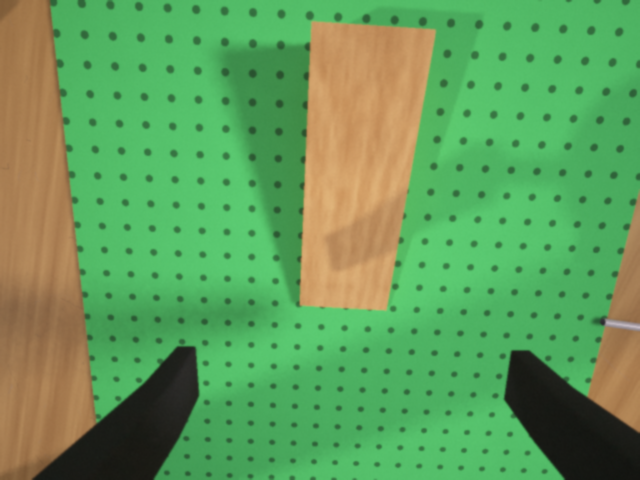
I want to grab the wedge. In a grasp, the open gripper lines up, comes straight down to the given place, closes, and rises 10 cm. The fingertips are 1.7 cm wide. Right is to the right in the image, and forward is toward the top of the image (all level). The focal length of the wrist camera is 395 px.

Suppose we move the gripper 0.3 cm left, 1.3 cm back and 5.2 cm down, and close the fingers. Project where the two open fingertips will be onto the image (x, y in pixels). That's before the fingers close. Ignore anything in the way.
(230, 329) and (441, 332)

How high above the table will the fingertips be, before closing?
1.2 cm

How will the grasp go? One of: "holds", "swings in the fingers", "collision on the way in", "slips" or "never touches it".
never touches it
